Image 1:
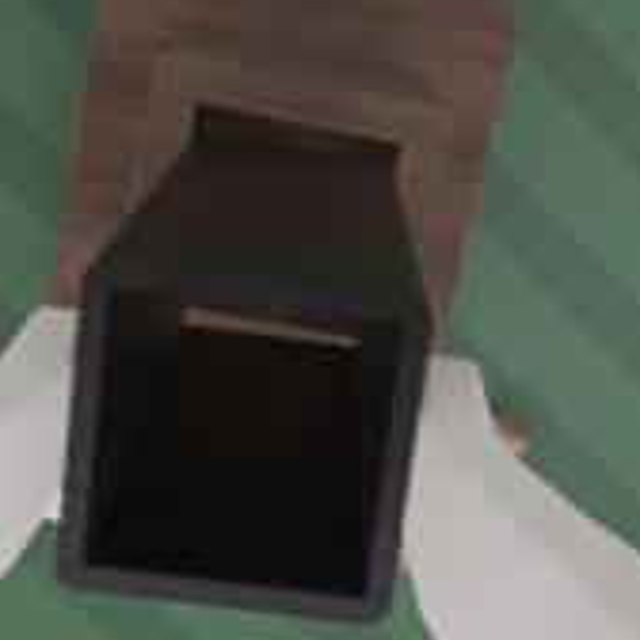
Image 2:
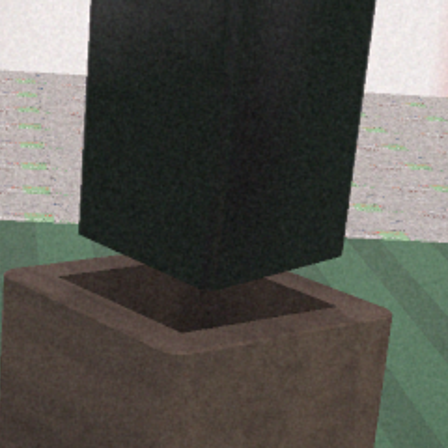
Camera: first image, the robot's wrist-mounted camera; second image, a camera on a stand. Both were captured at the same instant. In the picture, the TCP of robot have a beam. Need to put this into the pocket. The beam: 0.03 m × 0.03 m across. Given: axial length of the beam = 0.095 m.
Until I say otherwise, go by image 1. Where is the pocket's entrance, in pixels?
(279, 223)
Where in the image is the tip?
(280, 250)
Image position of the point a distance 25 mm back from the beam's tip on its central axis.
(273, 285)
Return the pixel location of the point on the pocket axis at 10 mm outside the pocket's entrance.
(280, 239)
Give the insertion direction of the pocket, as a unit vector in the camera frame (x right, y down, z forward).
[-0.05, -0.30, 0.95]
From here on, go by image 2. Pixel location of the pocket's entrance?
(196, 291)
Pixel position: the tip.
(210, 243)
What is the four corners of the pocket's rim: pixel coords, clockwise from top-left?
(57, 276), (208, 255), (338, 306), (181, 333)
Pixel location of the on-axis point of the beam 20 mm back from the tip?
(222, 114)
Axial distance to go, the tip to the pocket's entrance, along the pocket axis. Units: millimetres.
7.3 mm
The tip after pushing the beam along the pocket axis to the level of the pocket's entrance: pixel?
(205, 288)
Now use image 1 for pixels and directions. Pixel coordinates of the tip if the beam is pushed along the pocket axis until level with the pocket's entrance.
(279, 238)
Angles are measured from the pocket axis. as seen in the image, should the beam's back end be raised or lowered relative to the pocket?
it should be lowered.
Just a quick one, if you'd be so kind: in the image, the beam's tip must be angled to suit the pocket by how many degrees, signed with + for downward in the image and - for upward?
-3.9°
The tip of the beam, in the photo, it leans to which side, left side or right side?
right
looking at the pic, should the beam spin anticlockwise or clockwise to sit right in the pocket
clockwise
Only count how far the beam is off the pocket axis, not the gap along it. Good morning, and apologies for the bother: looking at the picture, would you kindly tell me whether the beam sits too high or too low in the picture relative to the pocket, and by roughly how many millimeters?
Too low, by 2.3 mm
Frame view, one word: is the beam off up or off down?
down
